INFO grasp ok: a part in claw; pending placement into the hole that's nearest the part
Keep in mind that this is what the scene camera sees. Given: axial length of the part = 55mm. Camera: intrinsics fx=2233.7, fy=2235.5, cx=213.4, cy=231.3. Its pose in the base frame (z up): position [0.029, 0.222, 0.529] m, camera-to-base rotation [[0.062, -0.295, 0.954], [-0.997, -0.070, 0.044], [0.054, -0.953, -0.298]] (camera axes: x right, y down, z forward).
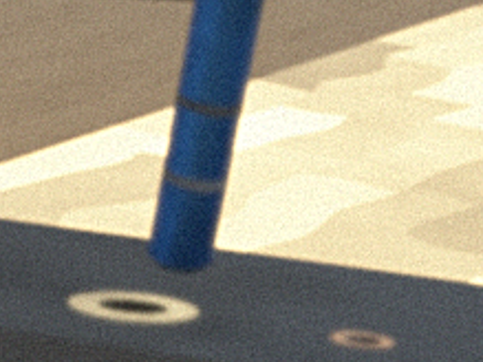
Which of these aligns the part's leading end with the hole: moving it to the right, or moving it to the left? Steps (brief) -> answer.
Tip at (178, 264), hole at (133, 306)
Gap along the axis ≈ 5.2 mm
Pushed straight in, it lands at (173, 316)
Its miss has a component of 40.6 px to the right
Scale that way ≈ 10.3 px/mm
Offset = 40.6 / 10.3 = 3.9 mm
So: Left

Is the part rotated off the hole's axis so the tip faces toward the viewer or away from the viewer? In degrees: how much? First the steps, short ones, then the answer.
If it were straight, the part would be seen about 79° from end-on
It's seen about 67° from end-on
Its tail end leans 79 - 67 = 12° toward the viewer, so its tip points away from the viewer
So: Away, 12°

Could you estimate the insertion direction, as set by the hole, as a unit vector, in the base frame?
[-0.14, 0.03, -0.99]

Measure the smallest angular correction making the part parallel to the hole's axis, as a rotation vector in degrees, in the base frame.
[-6, 12, 1]

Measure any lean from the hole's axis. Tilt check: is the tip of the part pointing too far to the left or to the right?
left

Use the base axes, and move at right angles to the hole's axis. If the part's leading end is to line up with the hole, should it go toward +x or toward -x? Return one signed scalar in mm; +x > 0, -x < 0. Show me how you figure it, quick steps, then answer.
Move to the right ≈ -3.9 mm, along [0.06, -1.00, -0.04]
Move away from the viewer ≈ 2.9 mm, along [0.99, 0.06, -0.13]
x: -3.9 × 0.06 + 2.9 × 0.99 = 2.6 mm
So: +2.6

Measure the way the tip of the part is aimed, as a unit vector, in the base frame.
[0.08, 0.13, -0.99]

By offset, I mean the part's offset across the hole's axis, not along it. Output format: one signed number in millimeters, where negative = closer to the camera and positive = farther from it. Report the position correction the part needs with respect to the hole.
2.9
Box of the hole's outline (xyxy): [98, 299, 168, 314]
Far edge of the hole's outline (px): (134, 299)
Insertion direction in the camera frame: [-0.09, 0.98, 0.17]
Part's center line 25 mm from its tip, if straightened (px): (201, 4)
